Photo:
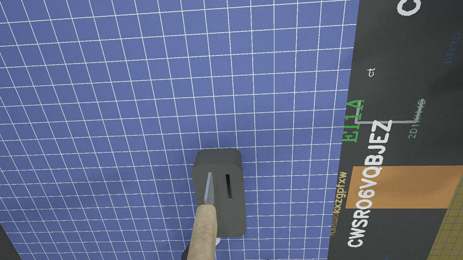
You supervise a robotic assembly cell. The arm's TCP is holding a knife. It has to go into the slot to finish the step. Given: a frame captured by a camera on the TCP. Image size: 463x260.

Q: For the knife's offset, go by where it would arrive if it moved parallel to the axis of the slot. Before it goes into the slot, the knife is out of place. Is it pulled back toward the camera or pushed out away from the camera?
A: Pulled back
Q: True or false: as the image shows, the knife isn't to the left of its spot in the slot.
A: False
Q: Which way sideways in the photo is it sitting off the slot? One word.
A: left
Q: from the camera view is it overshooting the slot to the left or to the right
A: to the left
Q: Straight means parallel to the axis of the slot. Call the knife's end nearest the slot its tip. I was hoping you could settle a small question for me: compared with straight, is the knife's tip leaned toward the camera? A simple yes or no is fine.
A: No
